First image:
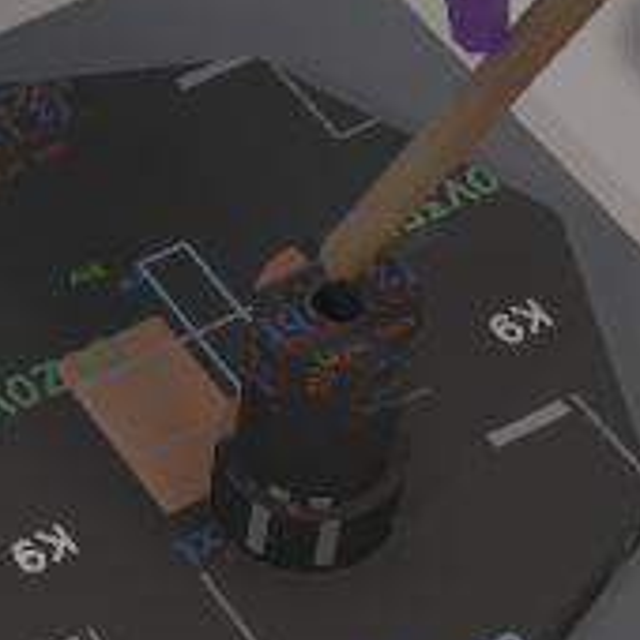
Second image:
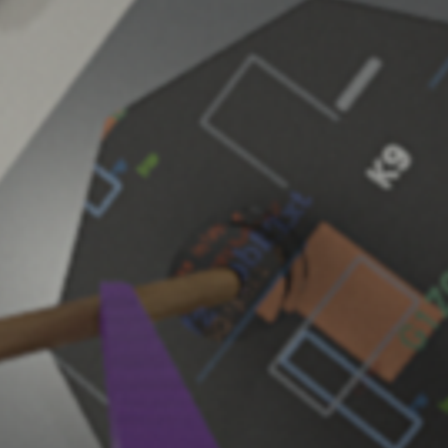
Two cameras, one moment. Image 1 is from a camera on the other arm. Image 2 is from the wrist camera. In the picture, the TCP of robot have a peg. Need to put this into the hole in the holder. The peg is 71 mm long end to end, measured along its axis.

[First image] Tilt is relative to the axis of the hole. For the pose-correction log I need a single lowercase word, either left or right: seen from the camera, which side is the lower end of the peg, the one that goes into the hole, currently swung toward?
left

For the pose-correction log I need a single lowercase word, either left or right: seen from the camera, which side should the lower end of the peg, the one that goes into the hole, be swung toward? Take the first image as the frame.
right

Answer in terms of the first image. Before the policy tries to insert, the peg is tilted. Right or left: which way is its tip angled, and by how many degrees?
Left, 21.5 degrees

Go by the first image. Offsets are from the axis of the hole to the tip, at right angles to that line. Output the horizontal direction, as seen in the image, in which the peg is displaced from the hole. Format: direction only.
left

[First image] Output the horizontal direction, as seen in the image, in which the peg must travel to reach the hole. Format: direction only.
right

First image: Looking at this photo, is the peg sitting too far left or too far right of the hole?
It's sitting too far left.
